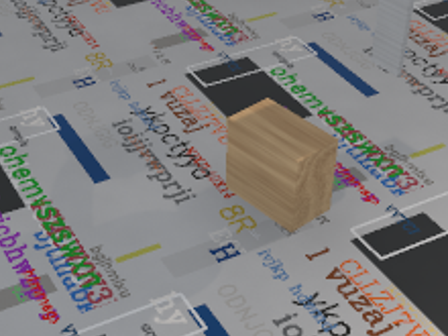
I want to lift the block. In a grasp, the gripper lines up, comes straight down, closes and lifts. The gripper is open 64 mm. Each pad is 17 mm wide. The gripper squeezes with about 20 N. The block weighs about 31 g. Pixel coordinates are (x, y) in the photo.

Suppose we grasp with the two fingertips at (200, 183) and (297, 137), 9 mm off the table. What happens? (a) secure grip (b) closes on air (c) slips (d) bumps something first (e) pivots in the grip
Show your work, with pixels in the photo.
Way in: clear.
The fingers overlap it by 32 mm from their tips.
Width at the pads: 26 mm
Once gripped, the pads press on it head-on.
Weight: about 31 g
Center of mass: (279, 164), 21 mm horizontally from the middle of where it's gripped
The pads can hold that.
Answer: a
